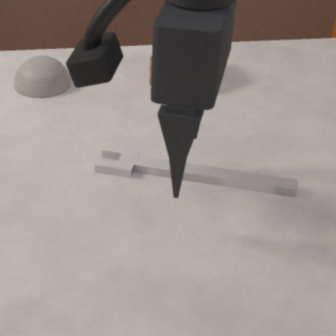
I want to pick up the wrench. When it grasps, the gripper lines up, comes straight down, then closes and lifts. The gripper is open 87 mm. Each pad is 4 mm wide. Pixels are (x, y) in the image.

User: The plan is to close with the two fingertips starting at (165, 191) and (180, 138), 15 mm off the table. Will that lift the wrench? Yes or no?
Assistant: No
